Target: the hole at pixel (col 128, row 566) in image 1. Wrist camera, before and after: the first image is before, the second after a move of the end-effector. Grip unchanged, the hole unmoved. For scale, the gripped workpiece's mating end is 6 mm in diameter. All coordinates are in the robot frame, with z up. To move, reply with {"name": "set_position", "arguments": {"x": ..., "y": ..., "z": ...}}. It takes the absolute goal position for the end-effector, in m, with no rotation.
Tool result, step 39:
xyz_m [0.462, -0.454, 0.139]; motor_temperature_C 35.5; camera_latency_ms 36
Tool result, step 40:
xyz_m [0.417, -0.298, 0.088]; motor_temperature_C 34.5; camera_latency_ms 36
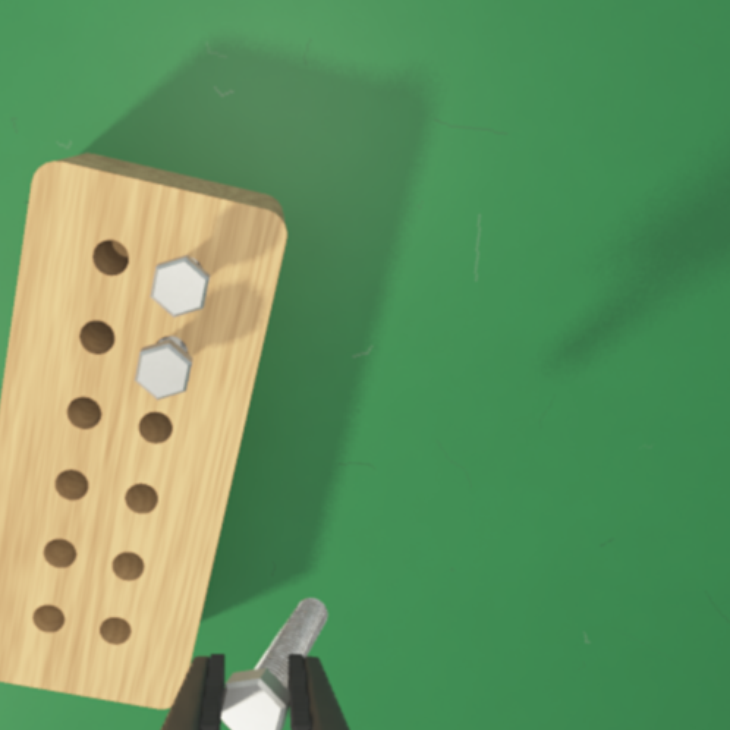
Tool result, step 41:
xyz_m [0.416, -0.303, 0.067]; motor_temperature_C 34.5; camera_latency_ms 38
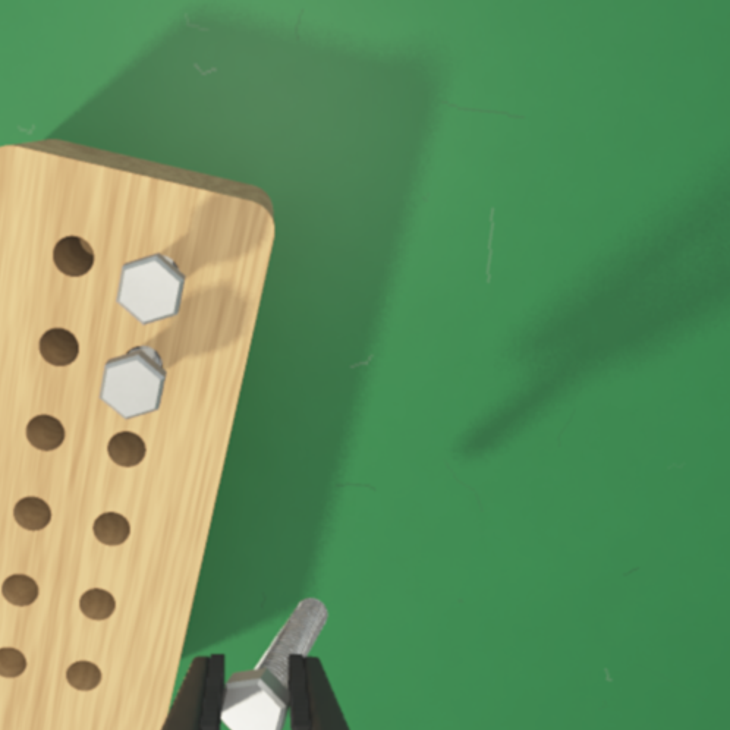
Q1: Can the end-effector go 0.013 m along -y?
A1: {"name": "set_position", "arguments": {"x": 0.416, "y": -0.316, "z": 0.067}}
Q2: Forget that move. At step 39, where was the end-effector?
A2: [0.462, -0.454, 0.139]
